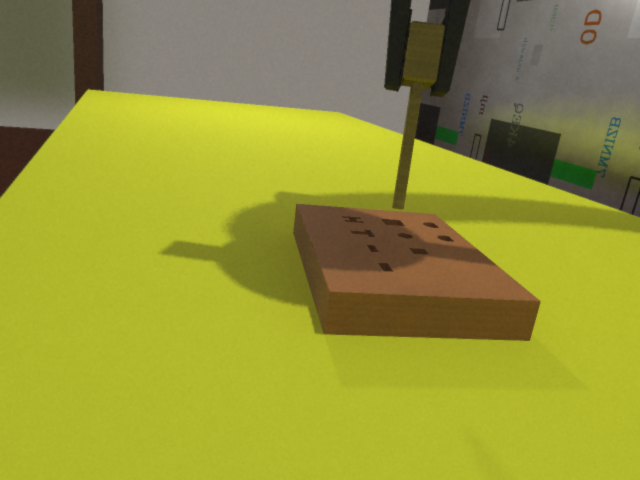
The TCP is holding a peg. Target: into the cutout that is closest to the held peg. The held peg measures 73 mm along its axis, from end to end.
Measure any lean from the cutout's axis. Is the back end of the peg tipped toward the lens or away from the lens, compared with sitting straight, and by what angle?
Away from the lens, 14°

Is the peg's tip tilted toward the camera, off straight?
Yes.

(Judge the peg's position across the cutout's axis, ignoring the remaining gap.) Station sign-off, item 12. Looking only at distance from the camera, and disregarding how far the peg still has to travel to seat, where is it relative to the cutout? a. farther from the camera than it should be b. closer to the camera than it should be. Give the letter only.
b

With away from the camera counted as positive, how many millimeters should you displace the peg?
2.1 mm

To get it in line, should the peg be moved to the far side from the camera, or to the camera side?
To the far side from the camera, 2.1 mm.

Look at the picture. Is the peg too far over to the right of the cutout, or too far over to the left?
right

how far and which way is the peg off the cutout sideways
0.9 mm right
